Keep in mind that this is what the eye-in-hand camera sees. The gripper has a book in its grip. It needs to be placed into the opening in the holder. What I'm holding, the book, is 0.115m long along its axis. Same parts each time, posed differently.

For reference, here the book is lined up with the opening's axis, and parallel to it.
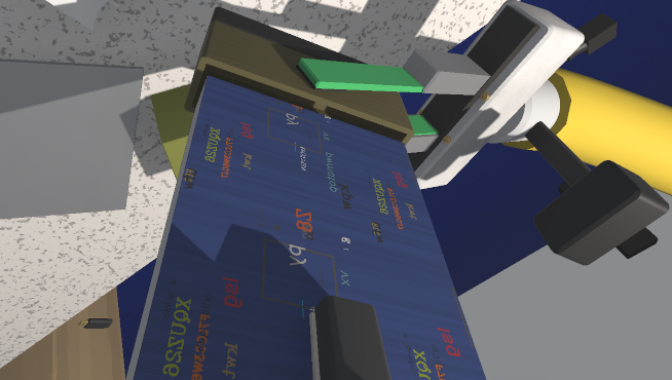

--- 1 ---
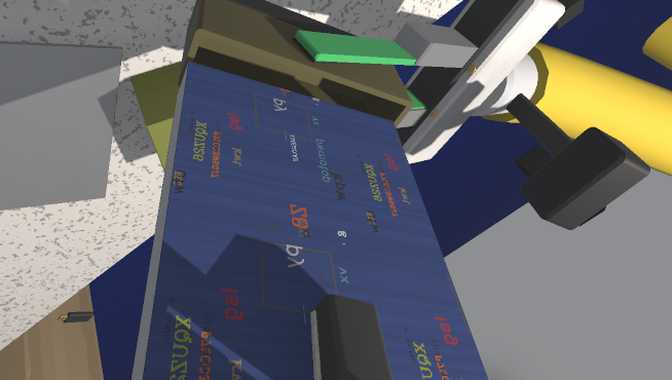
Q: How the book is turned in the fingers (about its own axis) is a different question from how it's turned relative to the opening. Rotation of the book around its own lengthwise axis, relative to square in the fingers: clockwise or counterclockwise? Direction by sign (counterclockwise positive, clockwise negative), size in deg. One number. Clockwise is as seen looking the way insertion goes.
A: 0.0
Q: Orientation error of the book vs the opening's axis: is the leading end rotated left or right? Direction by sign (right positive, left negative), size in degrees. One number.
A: 1.4
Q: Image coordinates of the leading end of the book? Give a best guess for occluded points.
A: (289, 108)
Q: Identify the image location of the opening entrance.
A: (300, 95)
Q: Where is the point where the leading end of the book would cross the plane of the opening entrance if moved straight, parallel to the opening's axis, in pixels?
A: (287, 99)

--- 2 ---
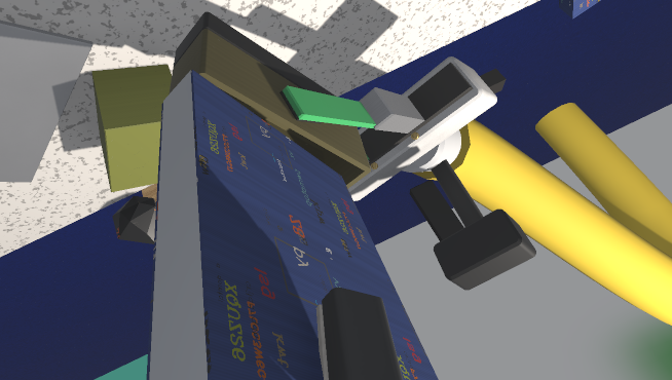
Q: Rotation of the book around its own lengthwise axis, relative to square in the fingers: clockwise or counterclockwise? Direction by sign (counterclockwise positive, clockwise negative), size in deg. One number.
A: -22.7
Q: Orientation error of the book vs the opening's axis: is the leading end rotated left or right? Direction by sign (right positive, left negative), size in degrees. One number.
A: -6.3
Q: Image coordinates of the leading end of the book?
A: (260, 142)
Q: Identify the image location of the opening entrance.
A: (277, 145)
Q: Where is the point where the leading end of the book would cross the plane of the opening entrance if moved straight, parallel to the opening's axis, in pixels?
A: (260, 137)

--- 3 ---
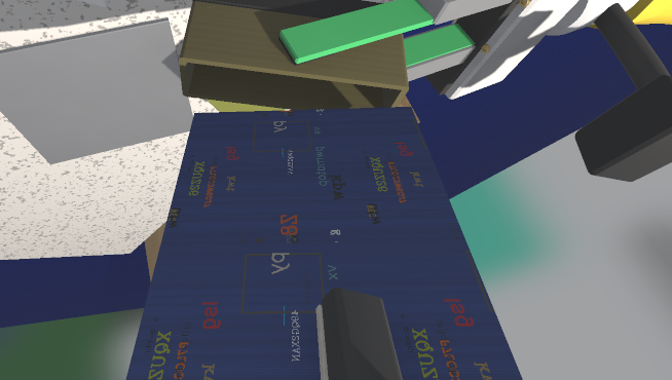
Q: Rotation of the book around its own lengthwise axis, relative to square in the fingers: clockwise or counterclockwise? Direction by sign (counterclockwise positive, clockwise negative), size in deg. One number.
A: 24.7
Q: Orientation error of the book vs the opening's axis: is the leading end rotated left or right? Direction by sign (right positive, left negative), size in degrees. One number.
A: -3.5
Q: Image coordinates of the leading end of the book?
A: (301, 126)
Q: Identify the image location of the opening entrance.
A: (291, 91)
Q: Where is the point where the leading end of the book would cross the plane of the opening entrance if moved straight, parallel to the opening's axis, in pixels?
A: (303, 93)

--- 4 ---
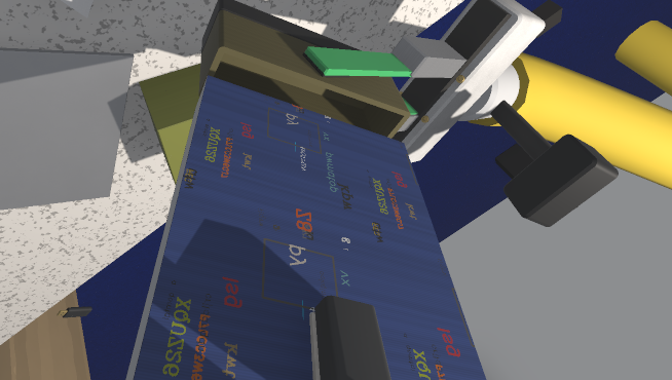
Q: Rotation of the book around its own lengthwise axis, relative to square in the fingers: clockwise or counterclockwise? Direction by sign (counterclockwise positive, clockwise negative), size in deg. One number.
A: 0.0
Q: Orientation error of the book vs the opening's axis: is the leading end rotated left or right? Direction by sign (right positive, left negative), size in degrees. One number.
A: 5.1
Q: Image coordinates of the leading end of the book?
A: (301, 126)
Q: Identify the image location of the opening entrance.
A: (309, 105)
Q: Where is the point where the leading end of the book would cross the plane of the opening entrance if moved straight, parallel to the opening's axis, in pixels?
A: (296, 101)

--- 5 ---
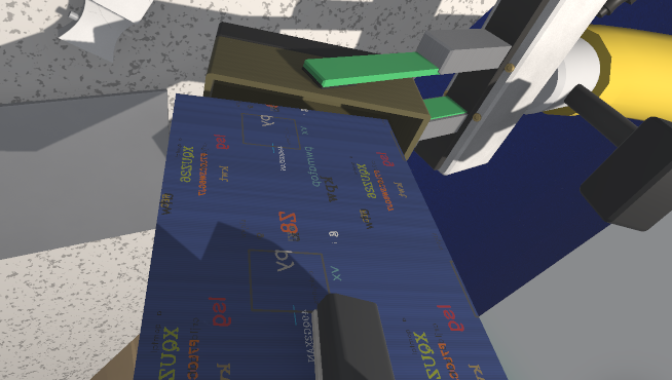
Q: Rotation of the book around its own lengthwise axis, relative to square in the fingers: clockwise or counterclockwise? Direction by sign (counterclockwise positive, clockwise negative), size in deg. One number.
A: 9.9
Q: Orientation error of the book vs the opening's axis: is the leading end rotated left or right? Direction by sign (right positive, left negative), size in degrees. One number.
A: -5.4
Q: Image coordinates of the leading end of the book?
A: (281, 123)
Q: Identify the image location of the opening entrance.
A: (314, 120)
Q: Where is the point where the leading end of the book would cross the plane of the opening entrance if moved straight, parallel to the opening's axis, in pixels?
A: (281, 114)

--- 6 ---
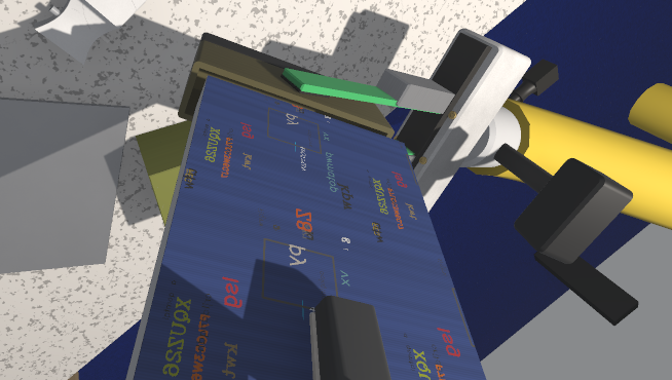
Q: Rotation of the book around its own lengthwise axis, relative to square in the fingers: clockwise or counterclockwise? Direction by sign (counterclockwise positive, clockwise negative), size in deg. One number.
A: 0.0
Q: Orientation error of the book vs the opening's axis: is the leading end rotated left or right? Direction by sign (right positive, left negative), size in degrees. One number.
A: 7.3
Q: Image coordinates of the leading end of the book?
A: (301, 126)
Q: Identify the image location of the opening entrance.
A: (289, 123)
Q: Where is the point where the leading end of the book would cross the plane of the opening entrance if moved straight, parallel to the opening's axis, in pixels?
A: (297, 112)
